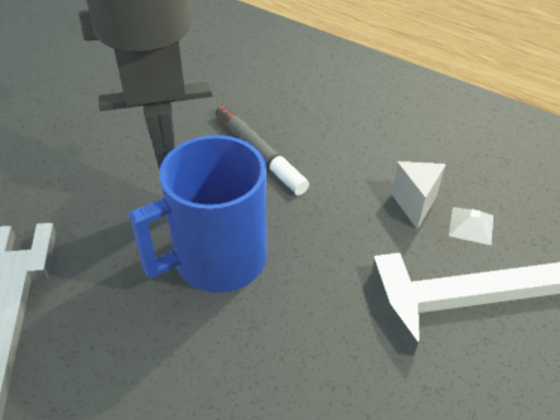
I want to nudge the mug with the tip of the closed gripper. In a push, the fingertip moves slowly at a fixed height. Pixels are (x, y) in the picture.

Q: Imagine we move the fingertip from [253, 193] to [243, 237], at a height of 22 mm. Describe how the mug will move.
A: It slides, and turns clockwise by about 35° (seen from above).
